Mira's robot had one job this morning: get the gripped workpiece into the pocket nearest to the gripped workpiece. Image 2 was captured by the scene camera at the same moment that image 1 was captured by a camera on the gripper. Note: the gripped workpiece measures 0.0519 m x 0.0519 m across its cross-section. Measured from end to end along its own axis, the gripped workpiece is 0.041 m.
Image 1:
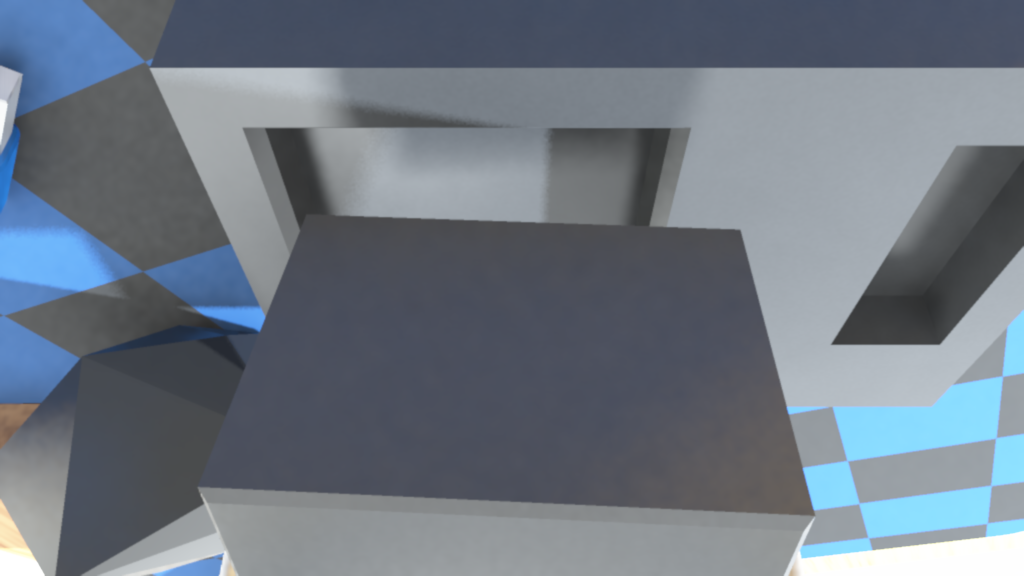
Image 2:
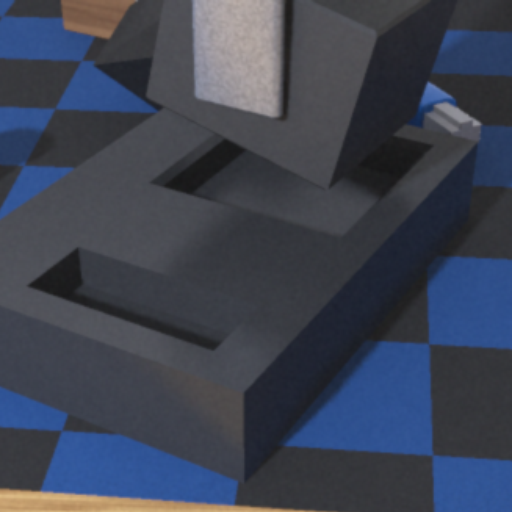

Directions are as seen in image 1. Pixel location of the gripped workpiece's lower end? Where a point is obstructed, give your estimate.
[519, 364]

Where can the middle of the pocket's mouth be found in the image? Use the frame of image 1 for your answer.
[475, 261]

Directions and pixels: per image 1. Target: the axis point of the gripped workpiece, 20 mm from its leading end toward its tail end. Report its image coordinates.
[512, 483]

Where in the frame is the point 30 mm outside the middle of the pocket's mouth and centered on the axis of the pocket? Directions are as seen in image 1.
[469, 441]

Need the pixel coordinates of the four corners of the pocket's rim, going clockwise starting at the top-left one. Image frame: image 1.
[262, 139], [672, 139], [625, 348], [335, 348]

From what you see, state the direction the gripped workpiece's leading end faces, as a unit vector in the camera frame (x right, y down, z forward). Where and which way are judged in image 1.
[0.05, -0.67, 0.74]

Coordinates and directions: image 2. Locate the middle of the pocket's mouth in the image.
[295, 163]

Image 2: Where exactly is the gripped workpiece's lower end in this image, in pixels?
[285, 109]

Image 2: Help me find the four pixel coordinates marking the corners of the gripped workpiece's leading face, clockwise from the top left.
[150, 100], [251, 41], [410, 118], [325, 190]

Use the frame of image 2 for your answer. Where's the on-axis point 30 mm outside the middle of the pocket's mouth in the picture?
[297, 56]

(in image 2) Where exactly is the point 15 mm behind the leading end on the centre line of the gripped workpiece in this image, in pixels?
[300, 56]

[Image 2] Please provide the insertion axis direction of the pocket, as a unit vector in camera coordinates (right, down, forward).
[0.01, 0.79, 0.61]

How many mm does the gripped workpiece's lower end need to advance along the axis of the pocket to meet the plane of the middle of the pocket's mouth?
18 mm

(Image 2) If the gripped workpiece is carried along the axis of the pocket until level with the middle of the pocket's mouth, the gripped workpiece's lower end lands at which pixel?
[284, 174]

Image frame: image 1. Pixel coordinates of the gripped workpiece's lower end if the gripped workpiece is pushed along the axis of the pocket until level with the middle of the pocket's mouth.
[518, 260]

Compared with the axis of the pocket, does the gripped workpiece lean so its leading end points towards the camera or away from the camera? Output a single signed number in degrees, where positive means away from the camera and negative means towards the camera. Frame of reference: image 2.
4

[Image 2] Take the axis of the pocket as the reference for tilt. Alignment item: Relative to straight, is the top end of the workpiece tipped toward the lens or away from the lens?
The top end is tipped 4° toward the lens.

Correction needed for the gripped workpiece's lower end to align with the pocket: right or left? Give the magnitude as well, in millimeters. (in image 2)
3 mm right

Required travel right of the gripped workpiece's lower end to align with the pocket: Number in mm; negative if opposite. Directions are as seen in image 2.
3

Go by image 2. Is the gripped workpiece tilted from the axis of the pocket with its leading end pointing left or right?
Left

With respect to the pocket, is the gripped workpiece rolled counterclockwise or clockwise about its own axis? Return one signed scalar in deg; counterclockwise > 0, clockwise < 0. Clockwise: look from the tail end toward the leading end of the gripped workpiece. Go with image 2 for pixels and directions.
0

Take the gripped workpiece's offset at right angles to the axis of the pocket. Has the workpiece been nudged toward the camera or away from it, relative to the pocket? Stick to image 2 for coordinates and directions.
Toward it

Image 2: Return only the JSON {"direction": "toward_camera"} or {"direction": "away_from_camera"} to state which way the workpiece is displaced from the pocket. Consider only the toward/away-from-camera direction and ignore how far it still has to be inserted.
{"direction": "toward_camera"}
